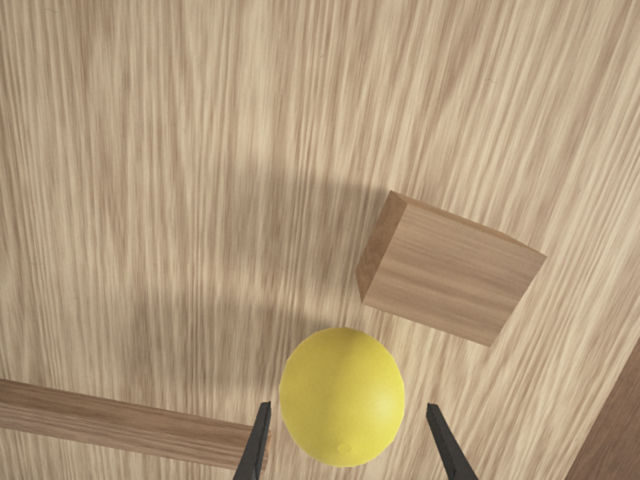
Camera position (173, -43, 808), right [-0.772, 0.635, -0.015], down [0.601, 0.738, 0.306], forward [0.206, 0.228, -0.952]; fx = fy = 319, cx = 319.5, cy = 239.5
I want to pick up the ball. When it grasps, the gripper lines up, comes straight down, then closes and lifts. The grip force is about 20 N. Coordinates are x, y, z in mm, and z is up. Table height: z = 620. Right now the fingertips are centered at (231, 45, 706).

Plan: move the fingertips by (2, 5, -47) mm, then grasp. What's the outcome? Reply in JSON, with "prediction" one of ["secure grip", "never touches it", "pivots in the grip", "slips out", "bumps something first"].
{"prediction": "slips out"}

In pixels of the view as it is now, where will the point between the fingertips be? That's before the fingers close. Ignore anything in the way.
(344, 347)

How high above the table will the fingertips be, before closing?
39 mm
